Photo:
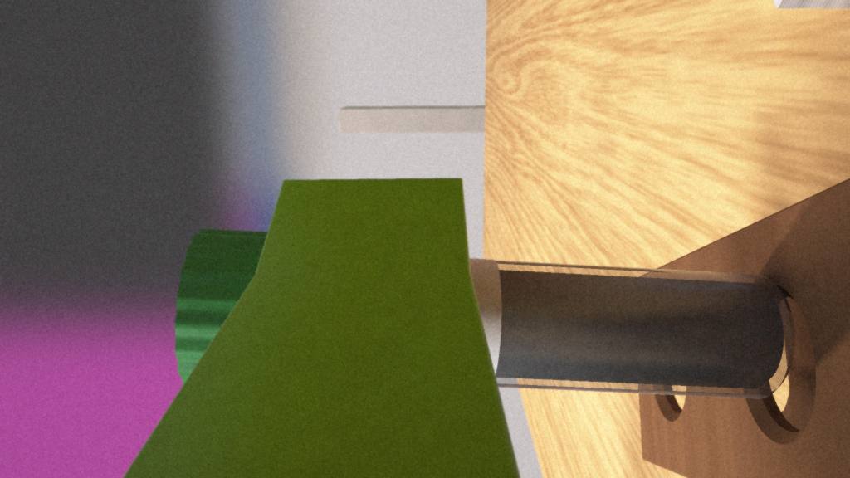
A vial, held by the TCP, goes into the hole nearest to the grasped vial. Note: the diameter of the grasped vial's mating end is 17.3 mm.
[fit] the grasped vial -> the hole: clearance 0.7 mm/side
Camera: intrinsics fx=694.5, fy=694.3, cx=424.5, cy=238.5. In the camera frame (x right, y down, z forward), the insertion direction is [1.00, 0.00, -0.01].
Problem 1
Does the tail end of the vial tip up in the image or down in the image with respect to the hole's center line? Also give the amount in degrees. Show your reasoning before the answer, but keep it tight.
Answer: Tip at (762, 336)
50 mm back along its center line: (406, 318)
If it were straight, that would be at (406, 336)
The difference has a component of 17.1 px up in the image
At about 7.26 px/mm, that's 17.1 / 7.26 = 2.4 mm
Its tail end leans asin(2.4 / 50) = 3° that way, so its tip points down in the image
So: 3 degrees up
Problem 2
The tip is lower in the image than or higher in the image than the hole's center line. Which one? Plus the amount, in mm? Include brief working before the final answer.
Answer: Tip at (762, 336), hole at (772, 362)
Gap along the axis ≈ 0.8 mm
Pushed straight in, it lands at (768, 336)
Its miss has a component of 26.6 px up in the image
Scale that way ≈ 7.28 px/mm
Offset = 26.6 / 7.28 = 3.7 mm
So: 3.7 mm higher
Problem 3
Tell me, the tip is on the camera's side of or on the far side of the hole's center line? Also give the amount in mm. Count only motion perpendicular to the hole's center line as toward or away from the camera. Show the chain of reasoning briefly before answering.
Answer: Tip at (762, 336), hole at (772, 362)
Gap along the axis ≈ 0.8 mm
Pushed straight in, it lands at (768, 336)
Its miss has a component of 2.2 px away from the camera
Scale that way ≈ 3.44 px/mm
Offset = 2.2 / 3.44 = 0.6 mm
So: 0.6 mm to the far side
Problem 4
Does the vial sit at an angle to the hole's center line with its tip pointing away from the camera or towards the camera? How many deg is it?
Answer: 4 degrees away
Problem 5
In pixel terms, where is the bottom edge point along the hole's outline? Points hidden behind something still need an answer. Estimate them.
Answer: (778, 431)
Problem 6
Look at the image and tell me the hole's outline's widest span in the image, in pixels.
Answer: 137
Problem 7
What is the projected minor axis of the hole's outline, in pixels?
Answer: 64
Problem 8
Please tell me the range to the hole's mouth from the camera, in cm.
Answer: 10.9 cm
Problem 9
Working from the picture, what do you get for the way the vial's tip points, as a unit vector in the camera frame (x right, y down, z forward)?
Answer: [1.00, 0.06, 0.05]
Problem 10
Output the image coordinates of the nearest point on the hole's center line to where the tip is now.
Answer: (766, 362)
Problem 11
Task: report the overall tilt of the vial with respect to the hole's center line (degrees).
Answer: 5
